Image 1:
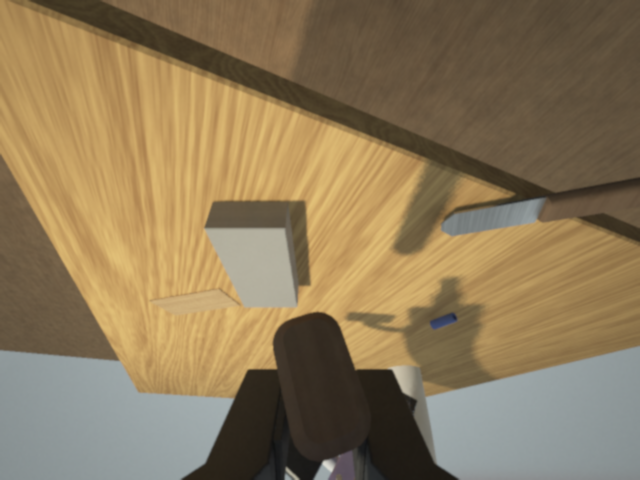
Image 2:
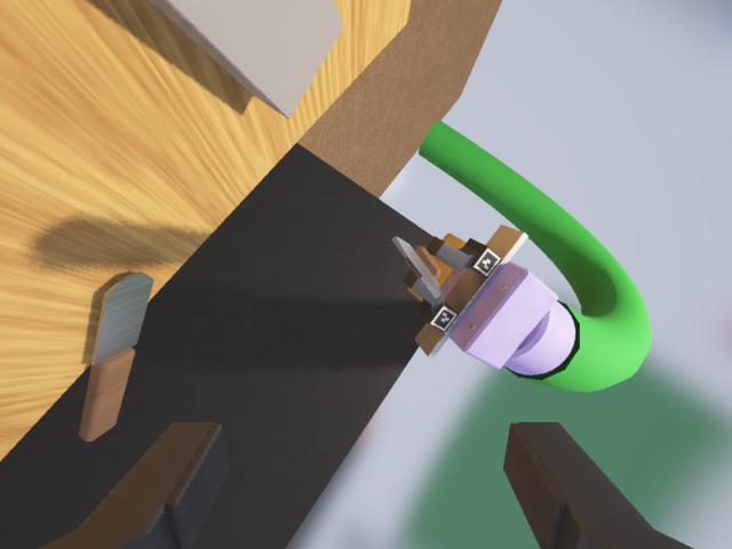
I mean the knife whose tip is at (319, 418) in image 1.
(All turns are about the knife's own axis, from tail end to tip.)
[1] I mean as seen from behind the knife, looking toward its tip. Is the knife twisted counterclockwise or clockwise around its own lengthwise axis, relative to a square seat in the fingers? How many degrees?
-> Counterclockwise, 17.6°
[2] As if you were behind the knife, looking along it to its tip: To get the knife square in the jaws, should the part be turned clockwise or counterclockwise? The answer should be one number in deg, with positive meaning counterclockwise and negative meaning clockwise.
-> -17.6
